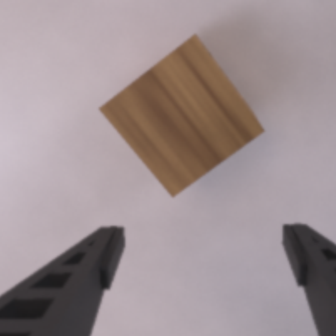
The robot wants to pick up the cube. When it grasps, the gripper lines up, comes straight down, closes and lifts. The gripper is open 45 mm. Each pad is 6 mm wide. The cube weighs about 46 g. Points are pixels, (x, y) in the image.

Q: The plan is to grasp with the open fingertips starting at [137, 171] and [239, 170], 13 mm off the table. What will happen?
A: It slips out as the fingers close.
